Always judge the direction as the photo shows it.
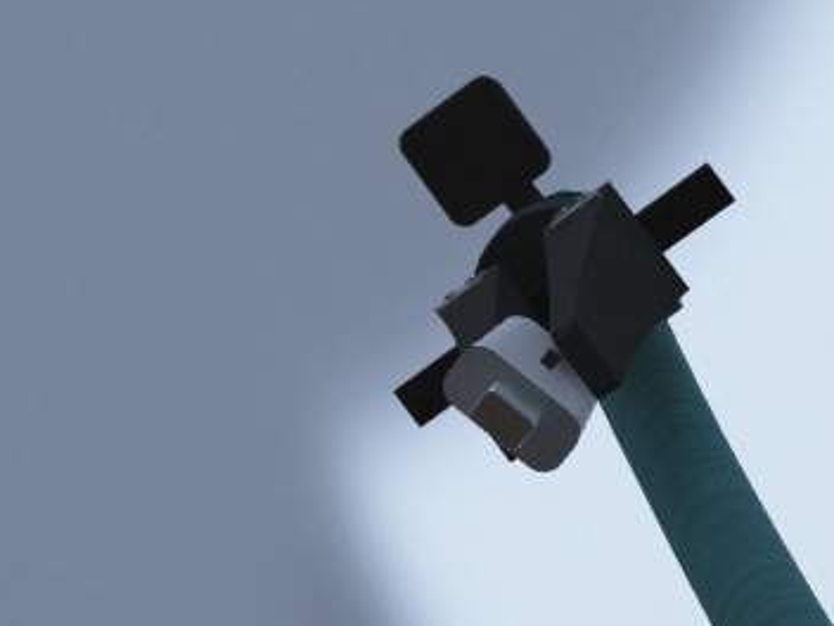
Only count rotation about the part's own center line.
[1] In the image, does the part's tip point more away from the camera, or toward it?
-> Toward
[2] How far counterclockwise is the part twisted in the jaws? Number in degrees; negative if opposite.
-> 16
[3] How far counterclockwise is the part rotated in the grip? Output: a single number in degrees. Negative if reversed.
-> 16
